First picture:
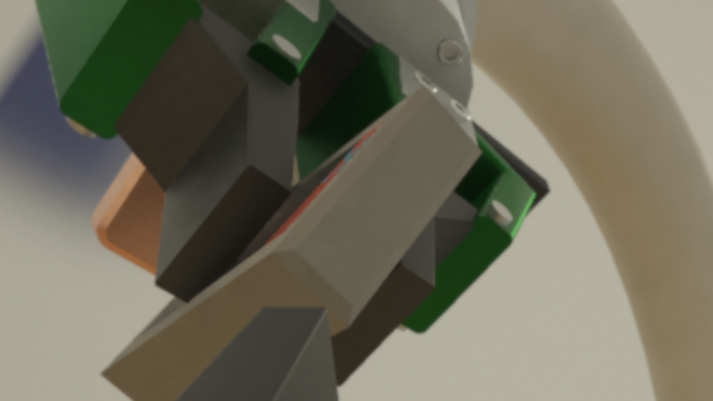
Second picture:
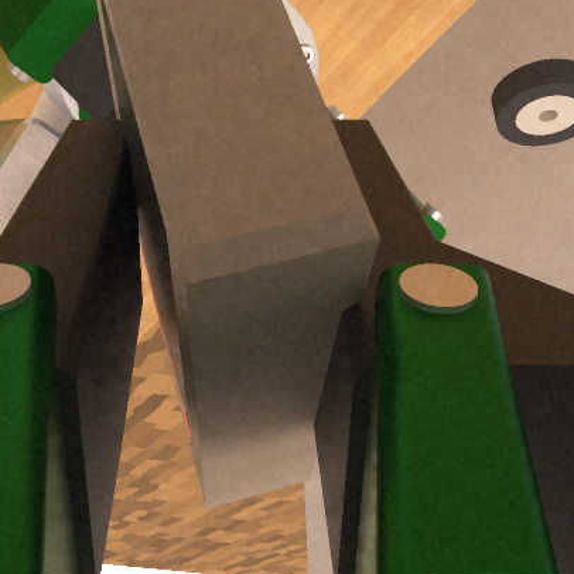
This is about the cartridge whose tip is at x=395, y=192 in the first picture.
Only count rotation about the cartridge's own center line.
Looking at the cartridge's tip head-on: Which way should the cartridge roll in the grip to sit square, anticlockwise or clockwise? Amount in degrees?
15 degrees anticlockwise
